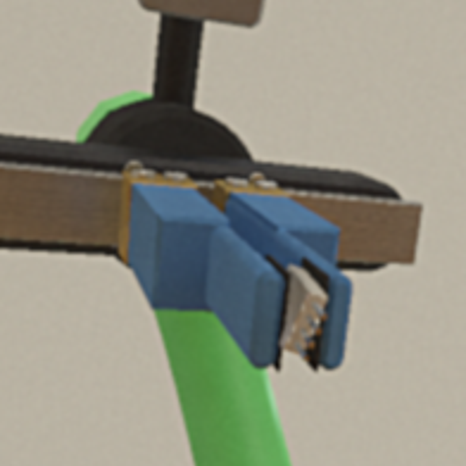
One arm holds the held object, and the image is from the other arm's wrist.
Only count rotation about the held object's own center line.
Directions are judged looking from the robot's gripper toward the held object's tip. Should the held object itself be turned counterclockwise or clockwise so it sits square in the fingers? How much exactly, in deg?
16° clockwise
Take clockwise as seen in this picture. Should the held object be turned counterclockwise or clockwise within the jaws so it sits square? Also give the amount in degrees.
16° counterclockwise
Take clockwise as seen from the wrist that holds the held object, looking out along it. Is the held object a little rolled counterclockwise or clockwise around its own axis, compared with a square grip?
Counterclockwise
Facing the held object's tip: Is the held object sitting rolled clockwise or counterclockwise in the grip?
Clockwise
